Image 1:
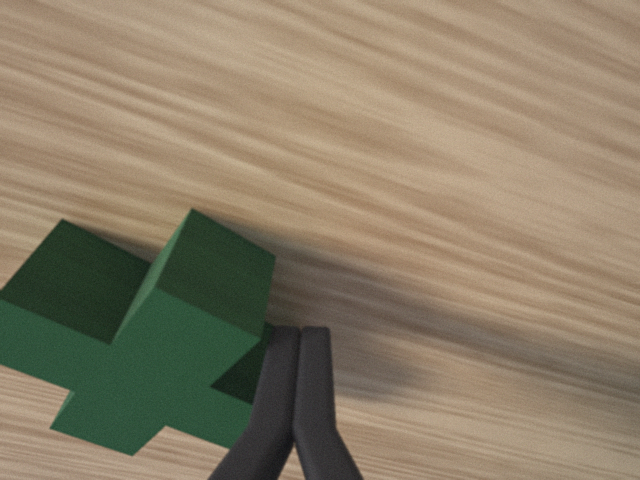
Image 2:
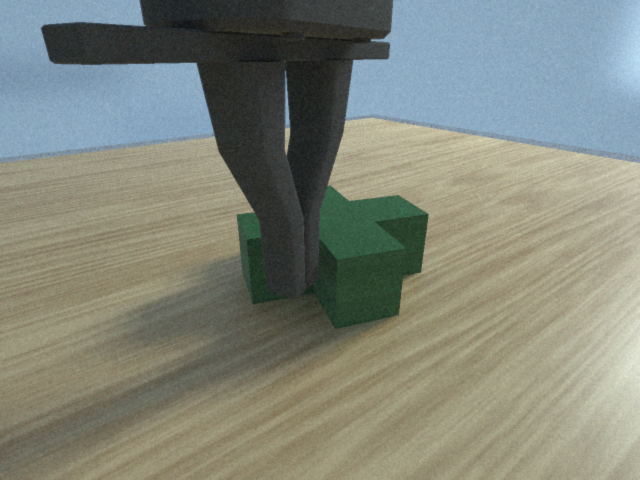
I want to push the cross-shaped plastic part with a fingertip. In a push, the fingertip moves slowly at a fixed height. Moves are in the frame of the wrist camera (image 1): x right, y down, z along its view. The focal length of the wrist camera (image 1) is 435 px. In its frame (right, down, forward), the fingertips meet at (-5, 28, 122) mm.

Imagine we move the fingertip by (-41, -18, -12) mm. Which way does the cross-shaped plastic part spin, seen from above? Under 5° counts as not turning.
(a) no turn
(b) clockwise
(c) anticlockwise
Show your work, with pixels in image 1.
The push goes from (301, 341) to (135, 280).
In image 1, it goes mostly left.
The center of mass is at (159, 345). Projected to the push's height, it's at (153, 359).
The push's line passes above the center of mass.
Pushing left, above the center of mass, turns it counterclockwise.
Answer: c

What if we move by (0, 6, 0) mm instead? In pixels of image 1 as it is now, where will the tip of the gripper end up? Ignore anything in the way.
(301, 362)

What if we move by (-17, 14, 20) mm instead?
(250, 370)

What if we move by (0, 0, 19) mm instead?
(304, 327)

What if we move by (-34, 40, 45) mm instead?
(218, 417)

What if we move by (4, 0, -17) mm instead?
(313, 357)

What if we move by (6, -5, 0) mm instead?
(322, 325)
